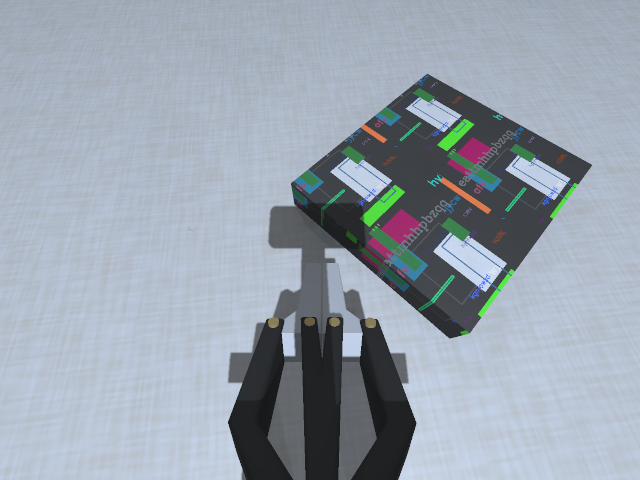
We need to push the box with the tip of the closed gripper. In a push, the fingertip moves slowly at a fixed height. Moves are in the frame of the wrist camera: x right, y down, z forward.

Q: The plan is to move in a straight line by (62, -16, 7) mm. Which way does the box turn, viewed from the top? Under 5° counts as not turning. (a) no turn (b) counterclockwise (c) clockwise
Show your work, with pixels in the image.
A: The push goes from (322, 275) to (424, 248).
In the image, it goes mostly right.
The center of mass is at (436, 185). Projected to the push's height, it's at (439, 180).
The push's line passes below the center of mass.
Pushing right, below the center of mass, turns it counterclockwise.
Answer: b

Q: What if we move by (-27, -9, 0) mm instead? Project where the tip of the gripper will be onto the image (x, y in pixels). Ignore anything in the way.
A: (275, 261)

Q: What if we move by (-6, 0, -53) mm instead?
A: (309, 292)

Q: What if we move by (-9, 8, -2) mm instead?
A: (306, 289)

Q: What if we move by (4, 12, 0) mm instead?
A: (328, 296)

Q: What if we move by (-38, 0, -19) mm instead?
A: (248, 280)

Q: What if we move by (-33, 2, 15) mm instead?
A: (270, 275)
